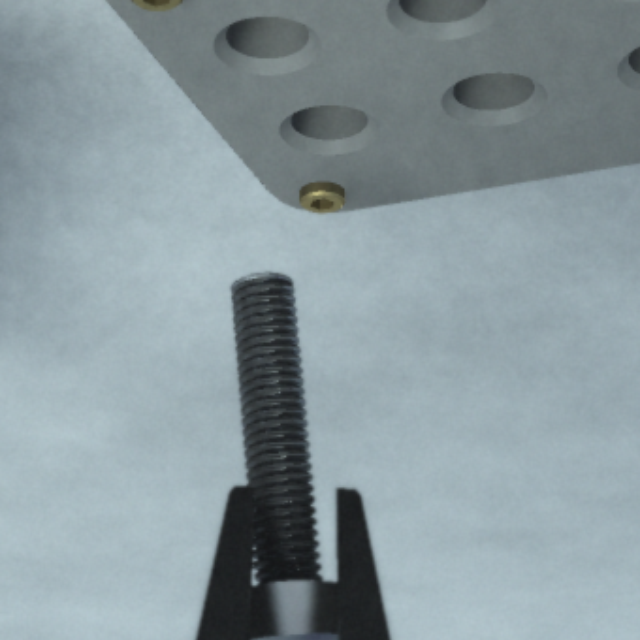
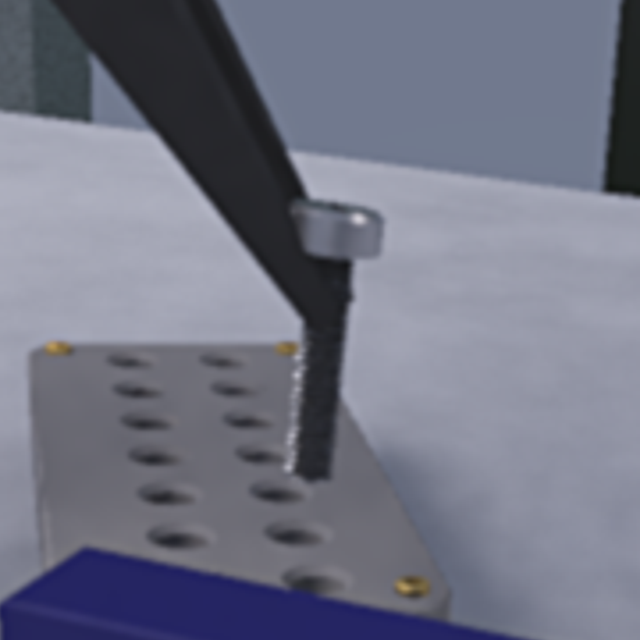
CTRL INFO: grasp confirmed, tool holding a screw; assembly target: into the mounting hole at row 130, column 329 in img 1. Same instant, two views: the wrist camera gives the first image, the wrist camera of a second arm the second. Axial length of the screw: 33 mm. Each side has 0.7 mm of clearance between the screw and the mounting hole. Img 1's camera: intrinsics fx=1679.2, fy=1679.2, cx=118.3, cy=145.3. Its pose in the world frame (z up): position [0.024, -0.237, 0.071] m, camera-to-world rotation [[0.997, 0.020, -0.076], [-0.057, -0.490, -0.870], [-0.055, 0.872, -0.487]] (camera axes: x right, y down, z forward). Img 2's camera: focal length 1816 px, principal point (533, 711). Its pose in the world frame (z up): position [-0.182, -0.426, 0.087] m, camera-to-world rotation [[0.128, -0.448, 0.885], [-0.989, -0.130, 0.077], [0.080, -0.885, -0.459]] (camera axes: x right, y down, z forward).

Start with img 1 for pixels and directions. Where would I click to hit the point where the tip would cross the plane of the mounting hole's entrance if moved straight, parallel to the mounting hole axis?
(264, 128)
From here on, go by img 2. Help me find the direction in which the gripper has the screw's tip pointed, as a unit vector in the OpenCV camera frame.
[-0.15, 0.91, 0.37]
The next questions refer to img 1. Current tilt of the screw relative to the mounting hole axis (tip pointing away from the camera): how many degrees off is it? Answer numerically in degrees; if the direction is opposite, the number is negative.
-4
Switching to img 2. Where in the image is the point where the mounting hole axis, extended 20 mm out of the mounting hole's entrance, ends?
(322, 433)
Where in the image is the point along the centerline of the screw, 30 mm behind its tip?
(334, 231)
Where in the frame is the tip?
(308, 477)
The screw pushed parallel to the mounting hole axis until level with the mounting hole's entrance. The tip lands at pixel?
(305, 597)
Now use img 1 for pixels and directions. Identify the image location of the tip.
(262, 283)
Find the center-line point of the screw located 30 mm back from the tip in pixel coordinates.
(292, 619)
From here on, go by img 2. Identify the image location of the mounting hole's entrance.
(317, 579)
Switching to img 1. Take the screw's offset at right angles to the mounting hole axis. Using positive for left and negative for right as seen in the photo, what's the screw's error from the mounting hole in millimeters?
+6 mm
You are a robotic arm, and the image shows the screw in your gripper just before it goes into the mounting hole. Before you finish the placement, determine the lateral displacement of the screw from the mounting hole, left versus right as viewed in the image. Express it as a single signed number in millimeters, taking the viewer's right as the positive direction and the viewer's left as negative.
-6 mm
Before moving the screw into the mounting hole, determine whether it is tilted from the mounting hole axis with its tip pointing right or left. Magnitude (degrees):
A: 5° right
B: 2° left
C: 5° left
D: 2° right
C
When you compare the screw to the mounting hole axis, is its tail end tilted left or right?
Right
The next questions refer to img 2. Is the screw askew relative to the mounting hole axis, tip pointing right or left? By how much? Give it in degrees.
Left, 5°
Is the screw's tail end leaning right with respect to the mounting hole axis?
Yes
